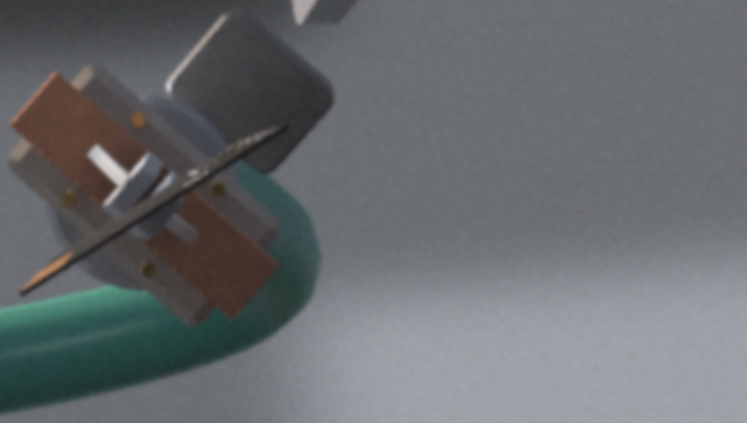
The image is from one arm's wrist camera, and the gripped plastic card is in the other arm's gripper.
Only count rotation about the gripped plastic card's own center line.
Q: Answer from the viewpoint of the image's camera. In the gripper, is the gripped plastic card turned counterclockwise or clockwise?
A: clockwise
